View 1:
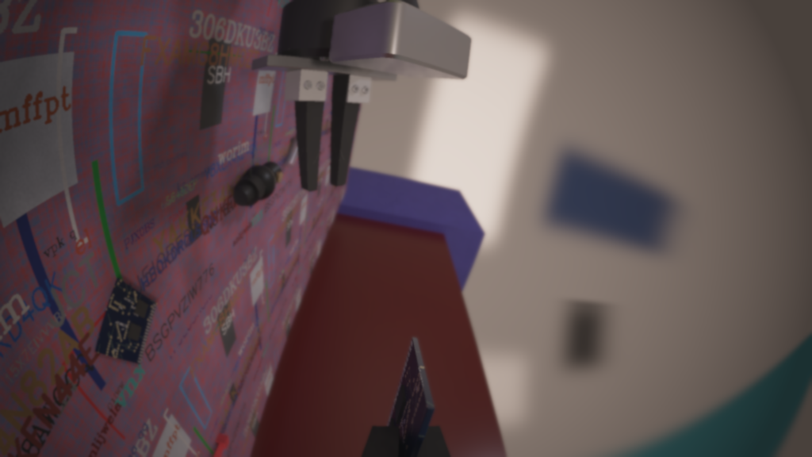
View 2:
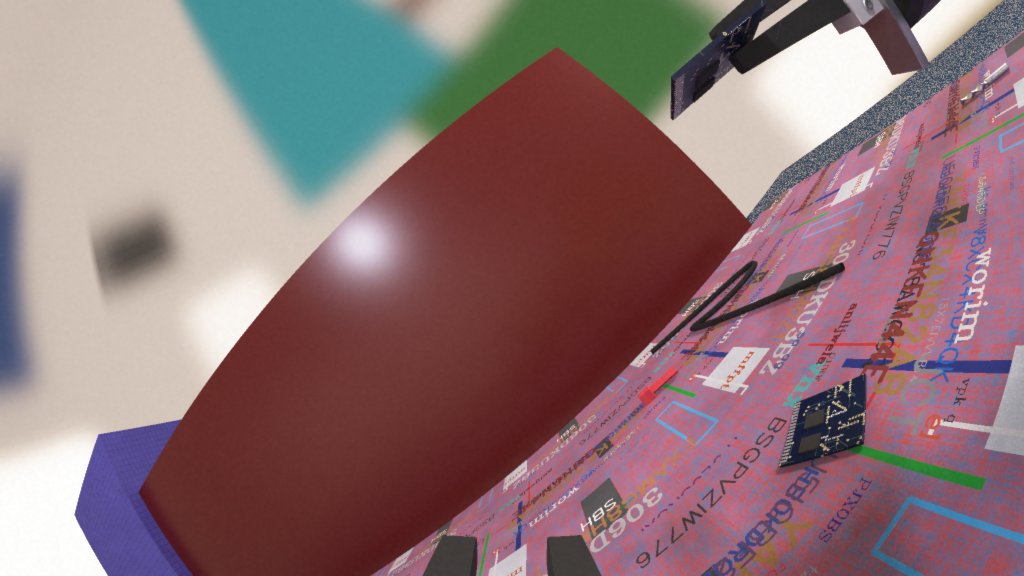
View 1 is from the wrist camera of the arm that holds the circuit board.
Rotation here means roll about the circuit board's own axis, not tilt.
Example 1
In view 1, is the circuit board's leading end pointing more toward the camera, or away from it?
Away
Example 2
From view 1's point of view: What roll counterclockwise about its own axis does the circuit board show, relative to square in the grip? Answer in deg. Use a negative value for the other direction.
-14
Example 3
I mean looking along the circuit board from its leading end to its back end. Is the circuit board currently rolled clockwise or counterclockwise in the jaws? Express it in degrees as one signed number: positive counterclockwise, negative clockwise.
+14
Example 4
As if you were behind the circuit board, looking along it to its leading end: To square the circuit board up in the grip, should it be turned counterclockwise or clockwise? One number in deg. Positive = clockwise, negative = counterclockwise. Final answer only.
-14
